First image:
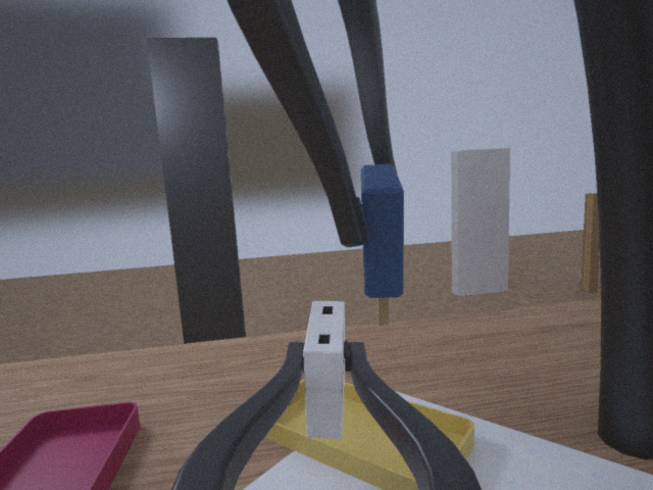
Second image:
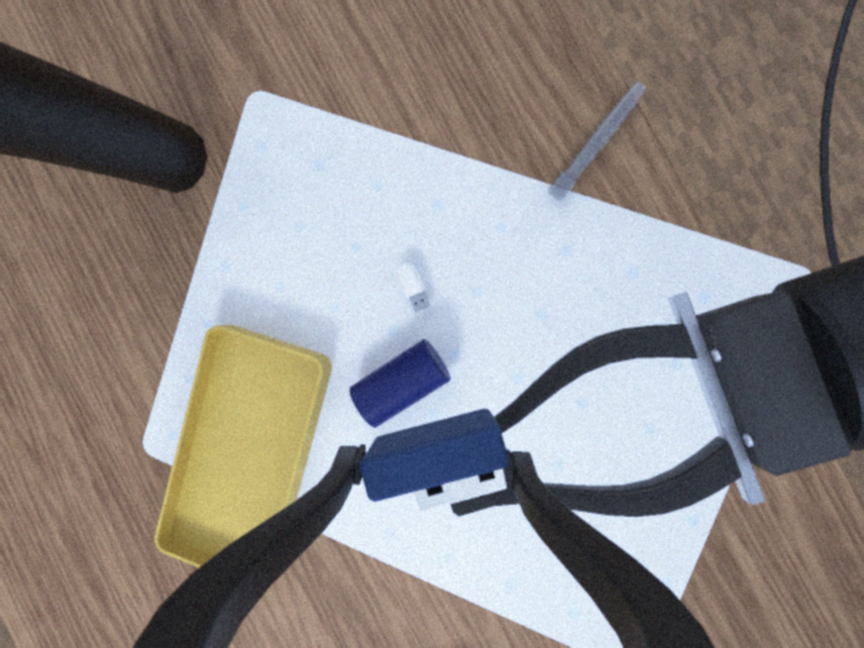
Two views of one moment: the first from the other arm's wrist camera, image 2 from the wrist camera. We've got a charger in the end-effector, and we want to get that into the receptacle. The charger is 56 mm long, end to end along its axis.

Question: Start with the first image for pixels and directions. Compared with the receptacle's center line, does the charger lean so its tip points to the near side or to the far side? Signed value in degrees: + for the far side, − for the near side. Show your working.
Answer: If it were straight, the charger would be seen about 60° from end-on
It's seen about 61° from end-on
Its tail end leans 61 - 60 = 1° to the far side, so its tip points to the near side
Answer: -1

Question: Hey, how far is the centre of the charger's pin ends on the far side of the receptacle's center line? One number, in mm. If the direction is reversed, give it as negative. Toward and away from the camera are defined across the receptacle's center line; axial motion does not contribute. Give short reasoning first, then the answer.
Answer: Tip at (381, 308), receptacle at (326, 323)
Gap along the axis ≈ 5.5 mm
Pushed straight in, it lands at (381, 320)
Its miss has a component of 5.2 px to the far side
Scale that way ≈ 1.29 px/mm
Offset = 5.2 / 1.29 = 4.0 mm
Answer: 4.0

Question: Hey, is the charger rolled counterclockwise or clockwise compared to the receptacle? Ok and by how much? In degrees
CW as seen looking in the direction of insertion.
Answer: 0°

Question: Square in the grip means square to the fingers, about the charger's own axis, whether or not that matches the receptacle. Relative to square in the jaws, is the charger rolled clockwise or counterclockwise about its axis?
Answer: Counterclockwise

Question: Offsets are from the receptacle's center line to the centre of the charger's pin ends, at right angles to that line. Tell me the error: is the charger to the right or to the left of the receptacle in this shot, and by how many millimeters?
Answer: To the right, 22.9 millimeters

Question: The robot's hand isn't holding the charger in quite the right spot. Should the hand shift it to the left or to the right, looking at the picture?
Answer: It should shift it to the left.
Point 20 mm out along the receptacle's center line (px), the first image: (325, 280)
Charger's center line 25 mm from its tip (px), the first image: (381, 252)
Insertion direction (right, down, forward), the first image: [0.01, 0.93, 0.37]
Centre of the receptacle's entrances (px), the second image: (460, 482)
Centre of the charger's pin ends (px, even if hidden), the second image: (436, 431)
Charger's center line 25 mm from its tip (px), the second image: (435, 444)
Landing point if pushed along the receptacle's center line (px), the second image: (436, 430)
